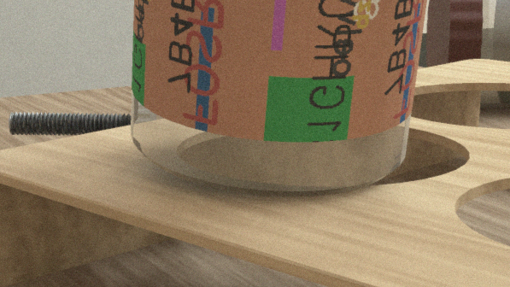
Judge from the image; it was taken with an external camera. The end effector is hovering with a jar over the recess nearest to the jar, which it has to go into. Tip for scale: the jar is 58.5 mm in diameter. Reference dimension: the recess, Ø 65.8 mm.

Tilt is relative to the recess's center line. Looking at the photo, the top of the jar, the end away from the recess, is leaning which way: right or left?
right
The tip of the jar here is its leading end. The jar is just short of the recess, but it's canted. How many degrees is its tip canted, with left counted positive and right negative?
+4°
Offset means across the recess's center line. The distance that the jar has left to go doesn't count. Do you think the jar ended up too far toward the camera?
Yes
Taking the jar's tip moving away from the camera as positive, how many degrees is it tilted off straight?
8°
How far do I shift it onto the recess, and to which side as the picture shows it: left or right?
12 mm to the right
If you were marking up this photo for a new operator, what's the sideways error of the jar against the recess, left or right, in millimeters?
Left, 12 mm
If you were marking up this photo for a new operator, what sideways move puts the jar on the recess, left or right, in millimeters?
Right, 12 mm
